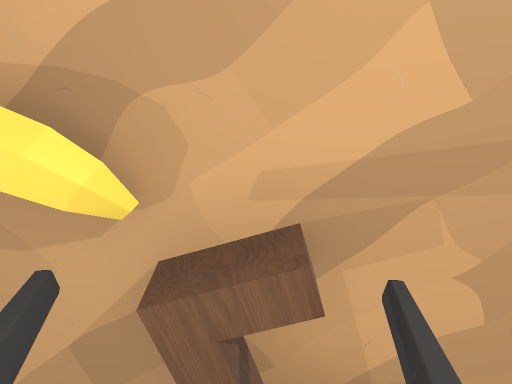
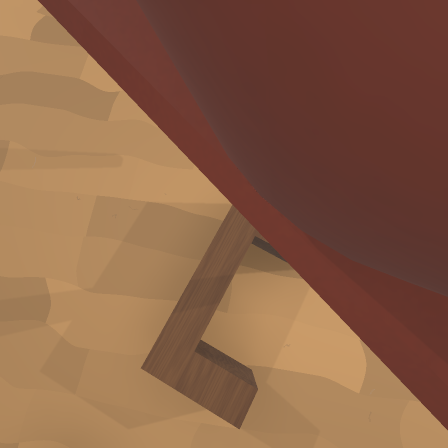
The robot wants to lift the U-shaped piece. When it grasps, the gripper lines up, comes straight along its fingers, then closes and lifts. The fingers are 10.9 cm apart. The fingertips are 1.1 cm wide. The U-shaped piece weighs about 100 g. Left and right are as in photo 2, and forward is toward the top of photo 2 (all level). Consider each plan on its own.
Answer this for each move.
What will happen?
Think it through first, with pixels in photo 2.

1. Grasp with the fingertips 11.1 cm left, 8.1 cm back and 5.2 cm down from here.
Open fingertips: (102, 267) and (189, 376)
Their height above the table: -1.0 cm
Way in: a finger hits the table at (88, 272).
Answer: A finger hits the table on the way in.

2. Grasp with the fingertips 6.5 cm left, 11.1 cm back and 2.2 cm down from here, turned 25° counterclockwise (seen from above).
Open fingertips: (122, 342) and (278, 414)
Their height above the table: 2.0 cm
Way in: clear.
The fingers overlap it by 1.4 cm from their tips.
Width at the pads: 6.7 cm
Once gripped, the pads press on it head-on.
Weight: about 100 g
Center of mass: (228, 291)
The pads can hold that.
Answer: It's held firmly, and lifts cleanly.

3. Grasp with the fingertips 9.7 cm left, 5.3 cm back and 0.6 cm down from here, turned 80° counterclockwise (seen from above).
Open fingertips: (68, 334) and (220, 238)
Their height above the table: 3.5 cm
Way in: clear.
Between the pads: nothing. They close 0.1 cm short of it.
Answer: The fingers miss it, and close on air.

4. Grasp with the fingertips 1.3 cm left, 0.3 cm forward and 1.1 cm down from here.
Open fingertips: (221, 149) and (332, 261)
Their height above the table: 3.1 cm
Way in: clear.
The fingers overlap it by 0.4 cm from their tips.
They meet a corner or a slope.
That's too steep for friction to hold.
Answer: It slips out as the fingers close.

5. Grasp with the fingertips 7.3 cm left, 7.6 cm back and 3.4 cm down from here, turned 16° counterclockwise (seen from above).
Open fingertips: (128, 276) and (255, 361)
Their height above the table: 0.8 cm
Way in: a finger hits the U-shaped piece at (251, 393).
Answer: A finger hits the U-shaped piece on the way in.

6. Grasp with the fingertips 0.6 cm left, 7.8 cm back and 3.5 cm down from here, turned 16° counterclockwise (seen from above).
Open fingertips: (218, 278) and (349, 363)
Their height above the table: 0.7 cm
Way in: a finger hits the U-shaped piece at (207, 293).
Answer: A finger hits the U-shaped piece on the way in.
